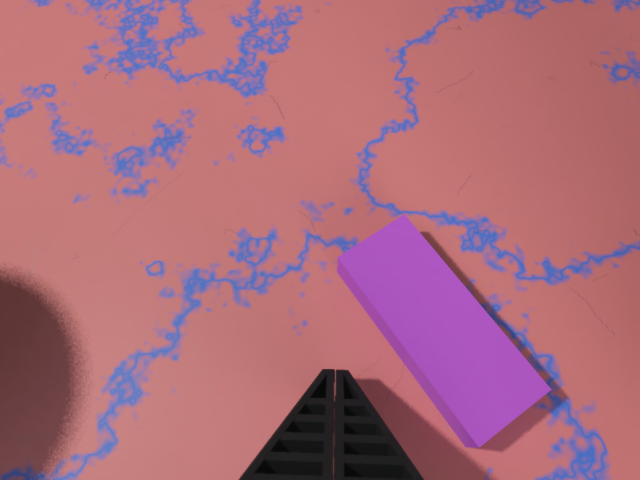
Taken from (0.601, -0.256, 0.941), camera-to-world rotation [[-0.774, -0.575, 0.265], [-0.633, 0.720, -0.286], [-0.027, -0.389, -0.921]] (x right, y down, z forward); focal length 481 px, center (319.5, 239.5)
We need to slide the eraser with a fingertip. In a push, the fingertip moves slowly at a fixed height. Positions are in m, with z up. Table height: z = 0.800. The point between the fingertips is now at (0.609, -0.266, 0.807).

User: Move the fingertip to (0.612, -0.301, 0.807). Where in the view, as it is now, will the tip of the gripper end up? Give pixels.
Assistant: (403, 286)

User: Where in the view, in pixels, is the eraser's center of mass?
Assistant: (433, 325)

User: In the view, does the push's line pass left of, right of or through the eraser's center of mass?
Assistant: Left of it

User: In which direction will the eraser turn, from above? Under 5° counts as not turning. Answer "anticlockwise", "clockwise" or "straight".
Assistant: clockwise

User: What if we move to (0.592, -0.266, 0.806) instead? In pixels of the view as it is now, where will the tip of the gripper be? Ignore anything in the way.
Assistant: (386, 434)
